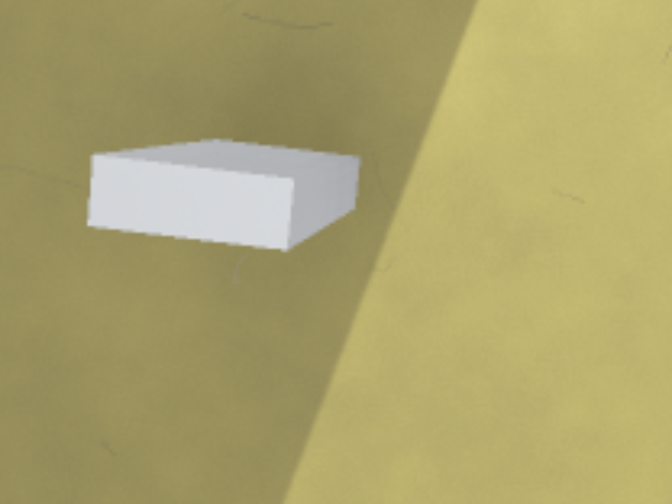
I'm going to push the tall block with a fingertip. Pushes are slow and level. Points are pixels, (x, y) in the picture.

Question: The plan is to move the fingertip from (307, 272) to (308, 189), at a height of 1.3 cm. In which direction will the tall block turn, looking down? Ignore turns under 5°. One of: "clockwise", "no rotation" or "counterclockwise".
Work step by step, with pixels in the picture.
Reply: In the picture, it goes mostly up.
The center of mass is at (245, 185). Projected to the push's height, it's at (273, 177).
The push's line passes right of the center of mass.
Pushing up, right of the center of mass, turns it counterclockwise.
Answer: counterclockwise
